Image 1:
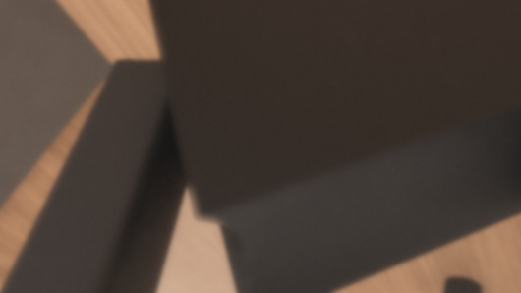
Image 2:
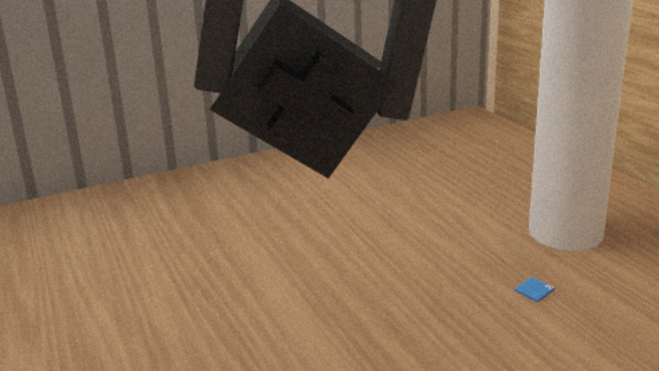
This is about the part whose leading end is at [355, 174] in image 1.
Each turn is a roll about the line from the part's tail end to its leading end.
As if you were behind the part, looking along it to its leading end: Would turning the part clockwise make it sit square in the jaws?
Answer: Yes

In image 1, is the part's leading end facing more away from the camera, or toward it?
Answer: Away

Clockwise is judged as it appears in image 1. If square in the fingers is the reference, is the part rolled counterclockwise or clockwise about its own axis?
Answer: Counterclockwise
